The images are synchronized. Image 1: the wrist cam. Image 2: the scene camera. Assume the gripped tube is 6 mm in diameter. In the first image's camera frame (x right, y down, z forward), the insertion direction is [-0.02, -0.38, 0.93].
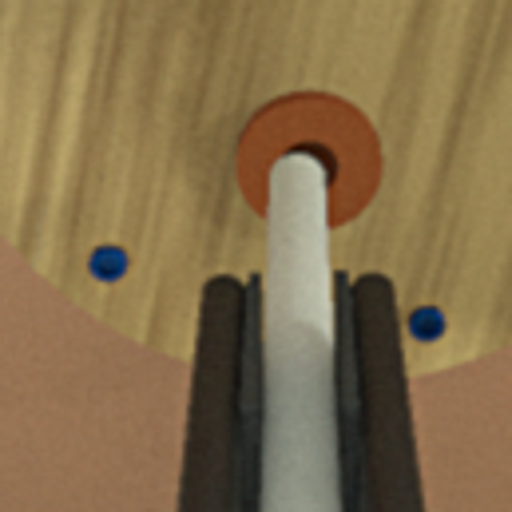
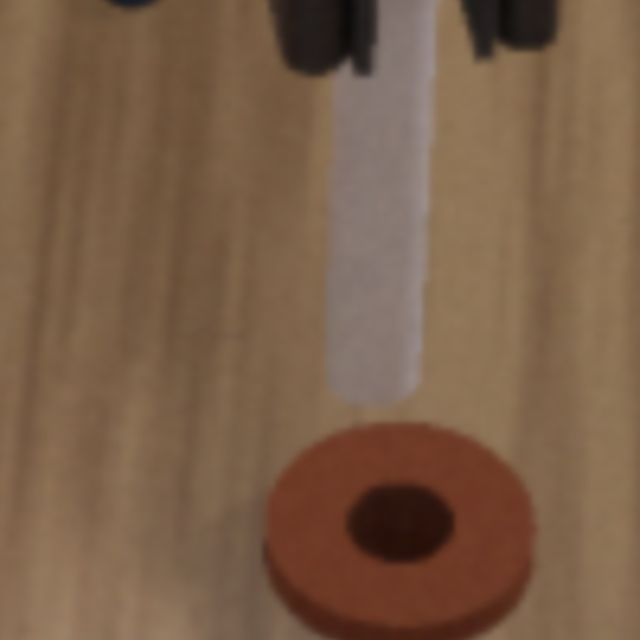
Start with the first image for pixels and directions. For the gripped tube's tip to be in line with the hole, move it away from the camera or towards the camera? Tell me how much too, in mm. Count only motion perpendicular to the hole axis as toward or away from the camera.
3.6 mm away
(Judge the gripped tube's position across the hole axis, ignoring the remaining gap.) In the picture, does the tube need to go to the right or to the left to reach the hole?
It needs to go to the right.
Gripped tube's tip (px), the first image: (296, 179)
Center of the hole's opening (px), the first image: (309, 167)
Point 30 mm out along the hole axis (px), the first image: (313, 293)
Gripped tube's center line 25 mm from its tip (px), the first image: (298, 291)
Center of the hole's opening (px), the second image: (400, 522)
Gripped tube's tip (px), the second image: (372, 372)
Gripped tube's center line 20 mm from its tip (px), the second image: (380, 150)
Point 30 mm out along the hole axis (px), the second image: (414, 197)
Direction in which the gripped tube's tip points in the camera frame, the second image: [0.00, 0.59, 0.80]
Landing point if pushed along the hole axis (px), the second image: (367, 484)
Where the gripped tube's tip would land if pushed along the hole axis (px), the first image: (296, 140)
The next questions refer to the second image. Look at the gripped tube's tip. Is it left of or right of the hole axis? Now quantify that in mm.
2.2 mm left
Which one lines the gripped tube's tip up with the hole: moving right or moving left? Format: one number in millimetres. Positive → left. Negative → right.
-2.2
